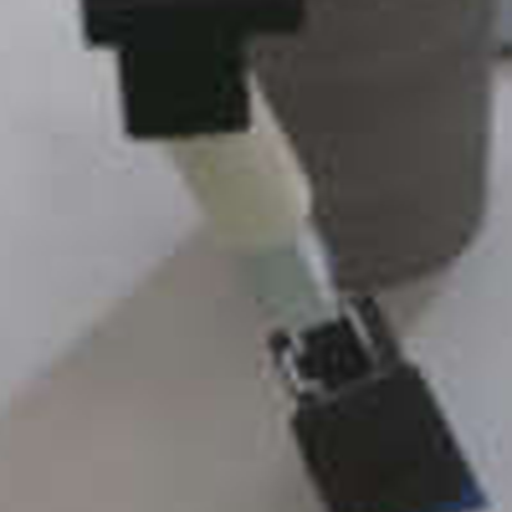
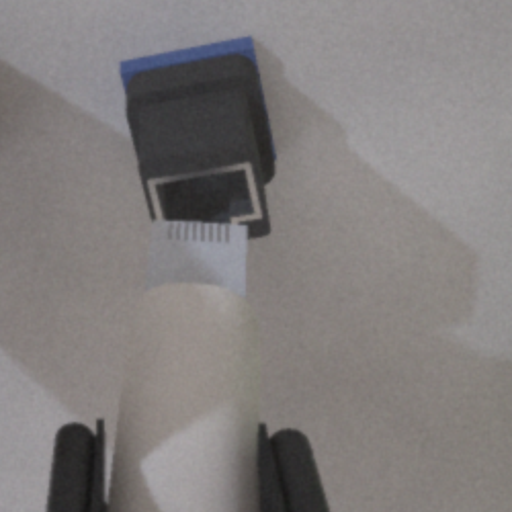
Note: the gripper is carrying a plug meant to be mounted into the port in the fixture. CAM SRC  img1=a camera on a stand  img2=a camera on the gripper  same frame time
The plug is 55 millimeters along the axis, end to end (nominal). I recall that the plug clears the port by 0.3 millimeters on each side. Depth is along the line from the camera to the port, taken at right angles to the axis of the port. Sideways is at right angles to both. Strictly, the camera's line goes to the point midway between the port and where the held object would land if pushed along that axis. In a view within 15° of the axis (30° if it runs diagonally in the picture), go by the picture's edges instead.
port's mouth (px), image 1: (336, 352)
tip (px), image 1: (309, 297)
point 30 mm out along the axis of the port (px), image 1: (265, 189)
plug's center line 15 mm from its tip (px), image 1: (263, 212)
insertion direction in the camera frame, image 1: [0.18, 0.55, 0.81]
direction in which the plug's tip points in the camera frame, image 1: [0.27, 0.58, 0.77]
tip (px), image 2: (198, 242)
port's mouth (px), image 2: (204, 198)
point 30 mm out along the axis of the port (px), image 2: (213, 340)
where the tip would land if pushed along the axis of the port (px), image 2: (196, 202)
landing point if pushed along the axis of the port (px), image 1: (331, 347)
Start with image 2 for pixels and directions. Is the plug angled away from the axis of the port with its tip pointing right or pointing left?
right
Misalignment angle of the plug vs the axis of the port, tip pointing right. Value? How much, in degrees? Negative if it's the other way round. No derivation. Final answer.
+4.0
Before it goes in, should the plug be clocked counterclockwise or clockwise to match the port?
counterclockwise
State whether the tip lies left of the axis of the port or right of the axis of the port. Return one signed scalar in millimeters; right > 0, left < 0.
-1.1
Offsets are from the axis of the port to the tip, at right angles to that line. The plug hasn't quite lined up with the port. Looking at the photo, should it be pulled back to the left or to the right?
It should be pulled back to the right.
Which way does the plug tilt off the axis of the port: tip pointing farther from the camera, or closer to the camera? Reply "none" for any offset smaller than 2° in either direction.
closer
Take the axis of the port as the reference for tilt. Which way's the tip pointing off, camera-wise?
Toward the camera.
